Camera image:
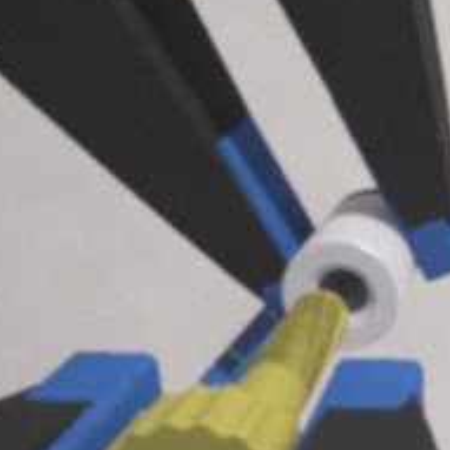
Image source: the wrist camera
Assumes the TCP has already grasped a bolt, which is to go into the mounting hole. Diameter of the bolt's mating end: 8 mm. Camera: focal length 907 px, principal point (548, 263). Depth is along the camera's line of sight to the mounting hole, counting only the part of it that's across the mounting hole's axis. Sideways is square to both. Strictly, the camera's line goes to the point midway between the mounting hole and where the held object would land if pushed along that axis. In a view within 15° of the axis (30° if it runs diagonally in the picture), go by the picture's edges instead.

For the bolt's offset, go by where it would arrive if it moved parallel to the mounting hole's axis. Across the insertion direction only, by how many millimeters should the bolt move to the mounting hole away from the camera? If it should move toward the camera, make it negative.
+6 mm

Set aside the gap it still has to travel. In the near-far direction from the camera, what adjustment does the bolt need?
Move it farther from the camera.
